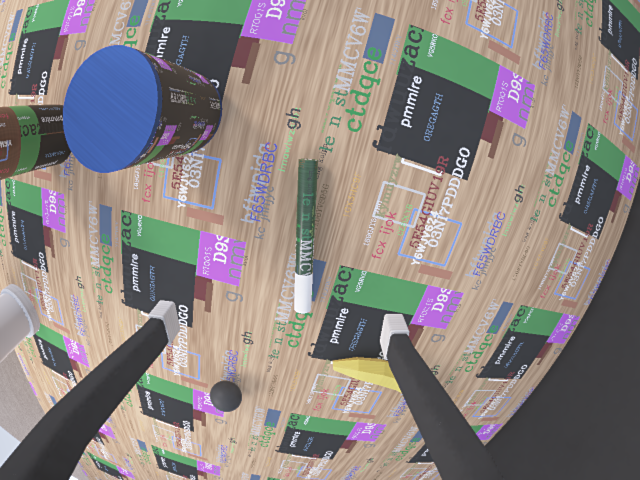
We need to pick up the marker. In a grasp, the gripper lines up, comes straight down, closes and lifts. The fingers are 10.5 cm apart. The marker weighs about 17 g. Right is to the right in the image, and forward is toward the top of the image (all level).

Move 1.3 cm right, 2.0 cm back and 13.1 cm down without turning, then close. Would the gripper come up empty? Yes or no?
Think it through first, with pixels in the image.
Open fingertips: [253, 253] and [368, 258]
Their height above the table: 0.4 cm
Way in: clear.
The fingers overlap it by 1.3 cm from their tips.
Width at the pads: 1.6 cm
Once gripped, the pads press on it head-on.
Weight: about 17 g
Center of mass: [304, 241], 1.6 cm horizontally from the middle of where it's gripped
The pads can hold that.
Answer: No
